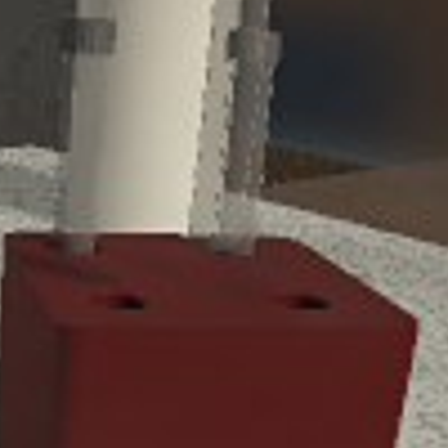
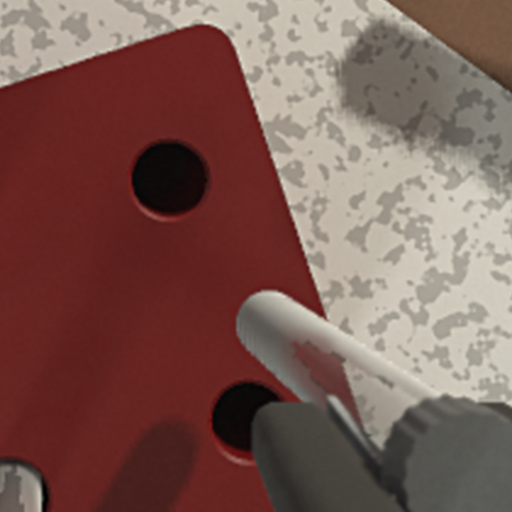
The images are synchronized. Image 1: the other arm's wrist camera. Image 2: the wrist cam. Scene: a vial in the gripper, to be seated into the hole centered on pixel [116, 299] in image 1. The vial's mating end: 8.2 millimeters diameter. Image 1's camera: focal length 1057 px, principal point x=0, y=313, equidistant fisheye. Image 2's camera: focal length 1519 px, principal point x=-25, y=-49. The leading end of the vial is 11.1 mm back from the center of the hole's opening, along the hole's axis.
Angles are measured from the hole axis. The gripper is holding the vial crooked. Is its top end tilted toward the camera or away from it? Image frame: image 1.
toward
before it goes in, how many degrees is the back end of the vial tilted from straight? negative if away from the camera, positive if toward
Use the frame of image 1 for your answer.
+3°
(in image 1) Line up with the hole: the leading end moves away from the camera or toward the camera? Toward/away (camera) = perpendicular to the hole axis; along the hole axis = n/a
away
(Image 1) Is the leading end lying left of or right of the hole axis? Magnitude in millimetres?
14.5 mm right
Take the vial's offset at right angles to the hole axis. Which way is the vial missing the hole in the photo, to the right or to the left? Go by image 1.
It's missing it to the right.
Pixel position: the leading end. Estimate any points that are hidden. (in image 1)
x=212, y=242
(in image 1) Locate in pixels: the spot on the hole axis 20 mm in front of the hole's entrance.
x=126, y=178
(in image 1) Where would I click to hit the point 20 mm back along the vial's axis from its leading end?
x=228, y=118
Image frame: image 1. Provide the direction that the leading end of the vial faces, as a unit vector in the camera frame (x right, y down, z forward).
[-0.06, 0.93, 0.37]
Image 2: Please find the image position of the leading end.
x=268, y=323
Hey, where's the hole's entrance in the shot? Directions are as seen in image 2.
x=250, y=422
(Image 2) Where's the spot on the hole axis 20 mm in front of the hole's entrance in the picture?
x=272, y=462
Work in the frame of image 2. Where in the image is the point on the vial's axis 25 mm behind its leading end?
x=313, y=358
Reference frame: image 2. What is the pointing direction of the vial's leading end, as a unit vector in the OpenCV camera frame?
[0.00, 0.10, 1.00]
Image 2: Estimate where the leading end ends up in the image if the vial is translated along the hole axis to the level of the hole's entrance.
x=256, y=309
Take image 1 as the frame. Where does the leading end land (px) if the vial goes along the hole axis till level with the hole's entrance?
x=205, y=309
